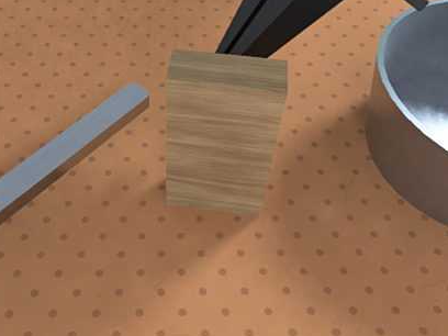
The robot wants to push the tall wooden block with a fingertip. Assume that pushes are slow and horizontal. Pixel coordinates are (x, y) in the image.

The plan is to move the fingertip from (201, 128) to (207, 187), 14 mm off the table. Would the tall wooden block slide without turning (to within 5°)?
No
